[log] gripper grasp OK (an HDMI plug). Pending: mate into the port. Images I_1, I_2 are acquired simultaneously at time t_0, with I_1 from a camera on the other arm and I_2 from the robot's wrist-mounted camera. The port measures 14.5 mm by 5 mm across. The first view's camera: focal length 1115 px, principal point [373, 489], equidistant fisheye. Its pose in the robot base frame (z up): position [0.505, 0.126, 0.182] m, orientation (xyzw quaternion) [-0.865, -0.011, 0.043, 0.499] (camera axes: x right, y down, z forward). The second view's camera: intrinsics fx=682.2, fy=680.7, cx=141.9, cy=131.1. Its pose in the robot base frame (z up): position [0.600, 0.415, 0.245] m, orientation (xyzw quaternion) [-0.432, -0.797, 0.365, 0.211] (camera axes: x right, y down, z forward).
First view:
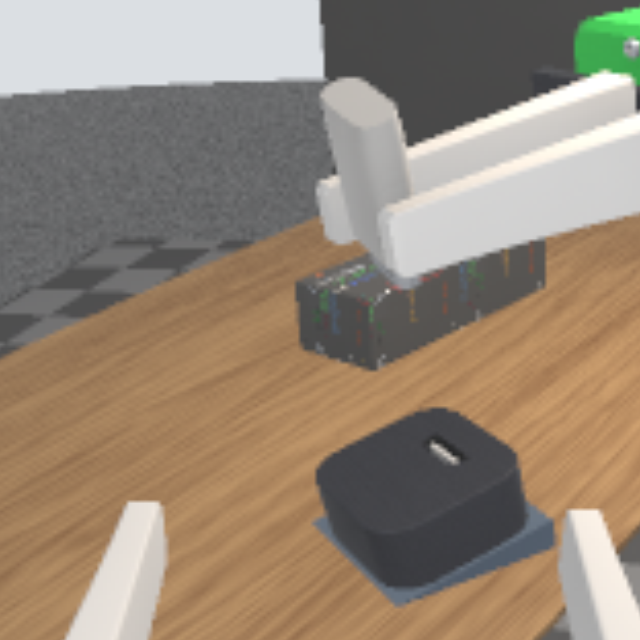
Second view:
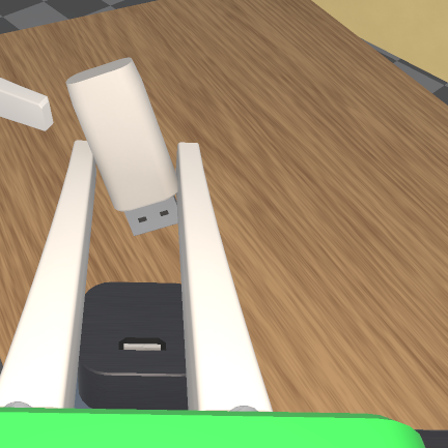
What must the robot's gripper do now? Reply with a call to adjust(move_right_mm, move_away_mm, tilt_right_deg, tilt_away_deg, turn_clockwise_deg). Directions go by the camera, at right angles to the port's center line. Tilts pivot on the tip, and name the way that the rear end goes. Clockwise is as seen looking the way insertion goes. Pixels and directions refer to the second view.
adjust(-3.4, 0.1, 21, -8, 0)
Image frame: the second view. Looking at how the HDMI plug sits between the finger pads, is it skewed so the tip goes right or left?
Right
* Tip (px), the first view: [394, 271]
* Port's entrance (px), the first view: [443, 450]
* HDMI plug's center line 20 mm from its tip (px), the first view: [380, 204]
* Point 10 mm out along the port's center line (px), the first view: [435, 414]
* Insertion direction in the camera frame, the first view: [0.23, 0.80, 0.56]
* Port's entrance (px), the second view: [142, 343]
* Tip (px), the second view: [158, 225]
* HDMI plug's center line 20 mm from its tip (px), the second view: [134, 162]
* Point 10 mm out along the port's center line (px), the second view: [143, 319]
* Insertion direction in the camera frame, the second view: [-0.02, 0.87, 0.49]
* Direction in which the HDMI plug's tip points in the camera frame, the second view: [0.33, 0.88, 0.34]
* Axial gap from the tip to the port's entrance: 45.5 mm
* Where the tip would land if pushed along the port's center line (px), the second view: [153, 344]
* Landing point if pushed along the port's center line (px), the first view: [436, 444]
